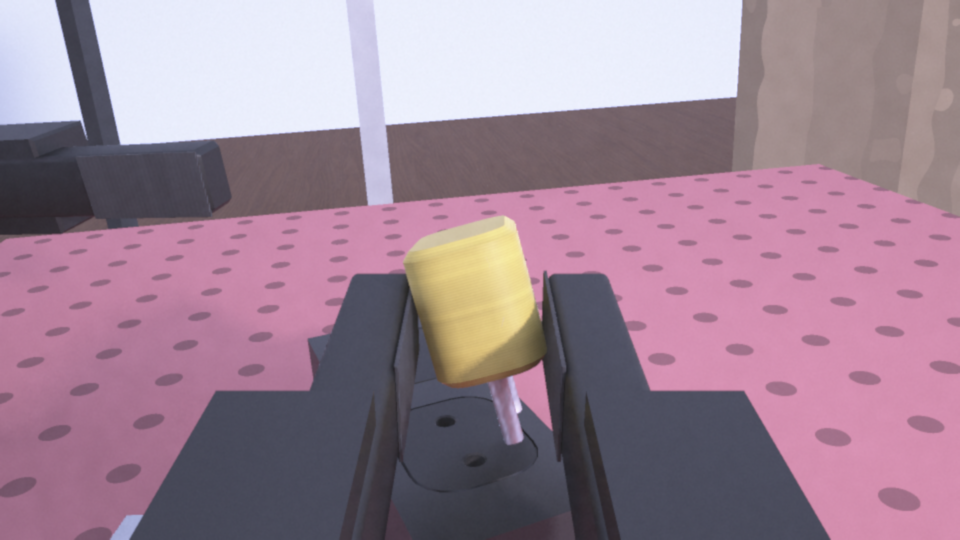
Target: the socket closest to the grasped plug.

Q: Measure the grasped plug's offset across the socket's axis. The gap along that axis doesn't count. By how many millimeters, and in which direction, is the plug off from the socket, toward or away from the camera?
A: 6.0 mm toward the camera
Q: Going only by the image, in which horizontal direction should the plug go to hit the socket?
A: Leftward
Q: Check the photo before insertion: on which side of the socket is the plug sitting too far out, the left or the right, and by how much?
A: The right, 13.2 mm
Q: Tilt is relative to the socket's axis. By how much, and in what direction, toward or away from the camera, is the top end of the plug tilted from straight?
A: 12° away from the camera
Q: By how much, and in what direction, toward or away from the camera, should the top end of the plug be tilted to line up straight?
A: 12° toward the camera
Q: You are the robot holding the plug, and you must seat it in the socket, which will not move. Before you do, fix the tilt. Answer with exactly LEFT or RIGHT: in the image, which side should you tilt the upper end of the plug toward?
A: RIGHT
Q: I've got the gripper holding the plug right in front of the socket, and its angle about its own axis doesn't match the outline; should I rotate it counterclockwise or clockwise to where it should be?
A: Rotate it 23° counterclockwise.
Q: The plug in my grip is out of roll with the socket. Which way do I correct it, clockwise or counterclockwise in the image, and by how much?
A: Counterclockwise, by 23°.
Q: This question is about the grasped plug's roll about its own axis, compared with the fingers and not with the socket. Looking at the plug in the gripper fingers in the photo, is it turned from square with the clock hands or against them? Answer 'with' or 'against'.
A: with
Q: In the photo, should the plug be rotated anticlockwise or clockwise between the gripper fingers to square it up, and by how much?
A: It should be rotated 2° anticlockwise between the fingers.
